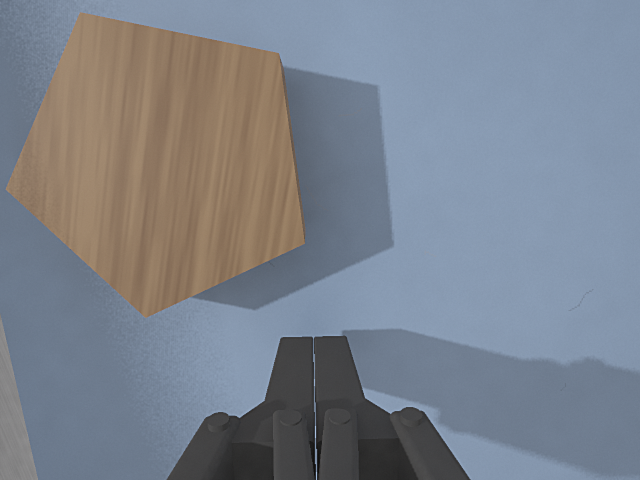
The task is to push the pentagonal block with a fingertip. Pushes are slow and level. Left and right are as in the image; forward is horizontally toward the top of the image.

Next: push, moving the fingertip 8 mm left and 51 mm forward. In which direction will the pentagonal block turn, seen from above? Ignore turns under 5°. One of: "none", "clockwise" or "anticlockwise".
anticlockwise

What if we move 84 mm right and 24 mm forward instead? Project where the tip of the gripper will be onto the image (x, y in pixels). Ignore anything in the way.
[598, 286]

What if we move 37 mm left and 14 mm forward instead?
[187, 320]

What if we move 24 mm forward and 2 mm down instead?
[313, 286]

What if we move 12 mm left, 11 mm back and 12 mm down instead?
[276, 379]
